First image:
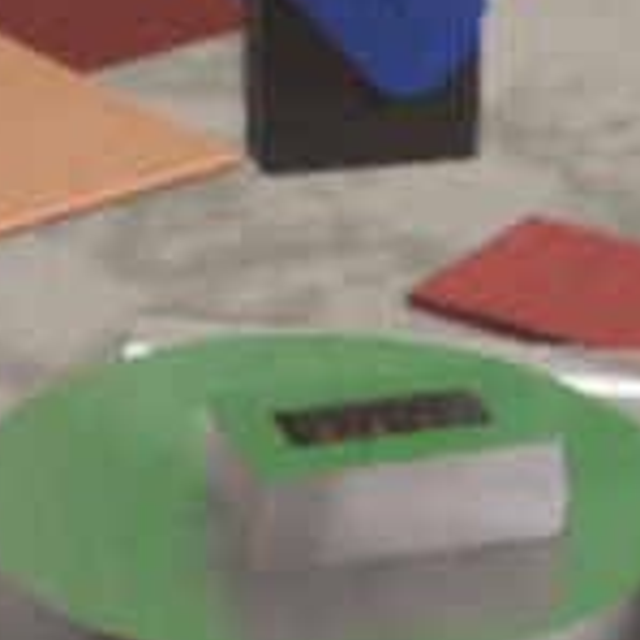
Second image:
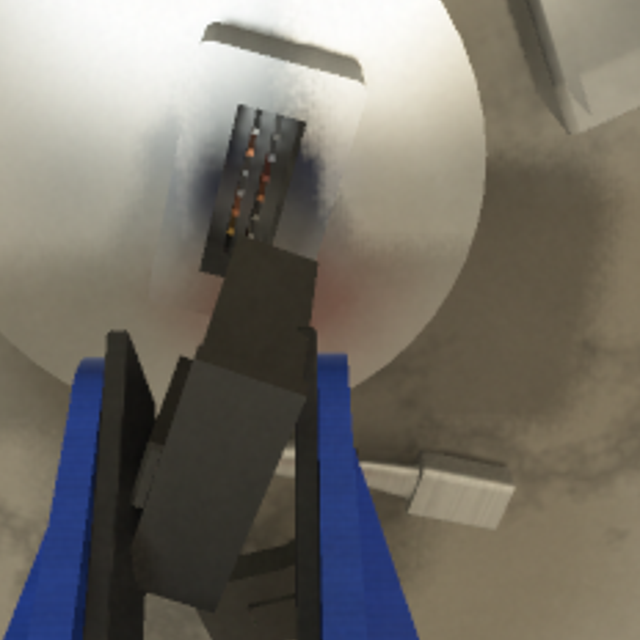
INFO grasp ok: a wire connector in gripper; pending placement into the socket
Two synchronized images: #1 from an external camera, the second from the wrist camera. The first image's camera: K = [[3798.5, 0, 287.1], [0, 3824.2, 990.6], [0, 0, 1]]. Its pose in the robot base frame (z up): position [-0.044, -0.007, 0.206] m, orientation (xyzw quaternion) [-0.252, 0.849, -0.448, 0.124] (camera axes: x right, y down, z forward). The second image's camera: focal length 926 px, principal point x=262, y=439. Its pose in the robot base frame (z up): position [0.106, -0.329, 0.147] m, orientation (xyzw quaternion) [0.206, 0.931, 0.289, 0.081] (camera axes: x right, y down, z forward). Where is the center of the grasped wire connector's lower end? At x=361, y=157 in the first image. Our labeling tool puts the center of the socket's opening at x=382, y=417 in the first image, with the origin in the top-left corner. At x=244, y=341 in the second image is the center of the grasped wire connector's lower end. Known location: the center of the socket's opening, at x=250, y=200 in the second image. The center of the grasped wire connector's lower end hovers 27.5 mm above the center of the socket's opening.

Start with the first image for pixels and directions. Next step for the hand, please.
Tilt the wire connector's back end 4° to the near side, pivoting on its leading end. Turn it 4° counterclockwise, as seen from its back end. Move the wire connector 2.8 mm right and 2.6 mm to the far side. Then slide it straight in.
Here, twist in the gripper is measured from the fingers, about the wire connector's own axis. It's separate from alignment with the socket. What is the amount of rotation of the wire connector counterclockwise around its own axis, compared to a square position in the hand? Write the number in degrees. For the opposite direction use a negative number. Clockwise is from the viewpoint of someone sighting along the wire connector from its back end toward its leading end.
-20
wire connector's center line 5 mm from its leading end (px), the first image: x=361, y=103
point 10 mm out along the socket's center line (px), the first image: x=385, y=321
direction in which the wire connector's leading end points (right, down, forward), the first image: [0.01, 0.86, 0.51]
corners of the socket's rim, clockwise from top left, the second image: x=238, y=103, x=306, y=122, x=260, y=286, x=199, y=271
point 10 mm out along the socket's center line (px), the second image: x=246, y=233
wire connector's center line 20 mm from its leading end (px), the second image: x=214, y=461
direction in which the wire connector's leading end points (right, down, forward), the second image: [0.10, -0.55, 0.83]
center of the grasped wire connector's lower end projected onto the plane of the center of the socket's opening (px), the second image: x=255, y=230
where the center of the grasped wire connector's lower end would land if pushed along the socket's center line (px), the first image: x=353, y=428
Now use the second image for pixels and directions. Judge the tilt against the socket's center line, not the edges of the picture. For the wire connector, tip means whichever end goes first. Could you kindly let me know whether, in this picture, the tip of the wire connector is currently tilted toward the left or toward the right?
The tip is tilted toward the right.
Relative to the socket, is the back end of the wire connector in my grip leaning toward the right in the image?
No
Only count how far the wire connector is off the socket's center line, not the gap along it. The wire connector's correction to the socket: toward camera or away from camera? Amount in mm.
Toward camera, 3.6 mm.
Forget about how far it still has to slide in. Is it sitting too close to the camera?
No
